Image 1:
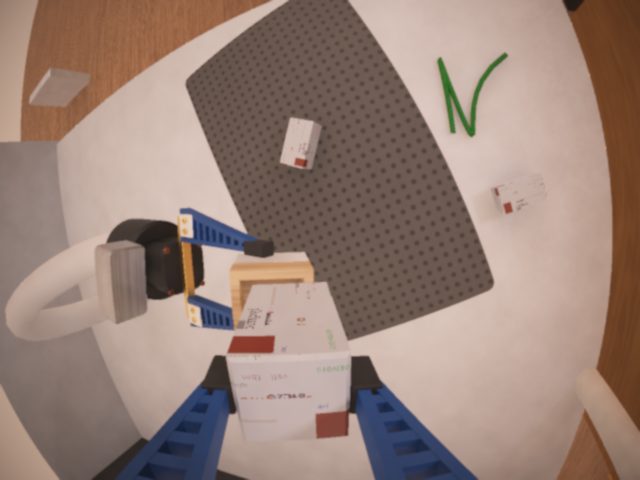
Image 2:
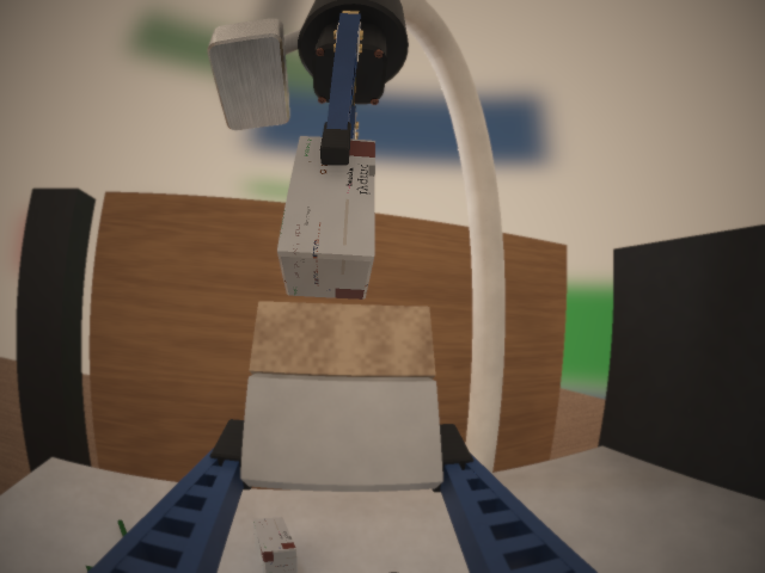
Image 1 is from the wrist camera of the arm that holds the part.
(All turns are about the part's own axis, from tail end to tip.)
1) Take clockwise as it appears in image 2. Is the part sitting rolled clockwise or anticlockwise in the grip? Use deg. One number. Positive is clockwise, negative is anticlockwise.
3
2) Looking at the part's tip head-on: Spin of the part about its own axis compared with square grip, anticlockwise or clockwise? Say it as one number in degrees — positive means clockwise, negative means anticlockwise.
3
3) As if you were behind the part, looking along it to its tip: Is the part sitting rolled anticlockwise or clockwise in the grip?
anticlockwise
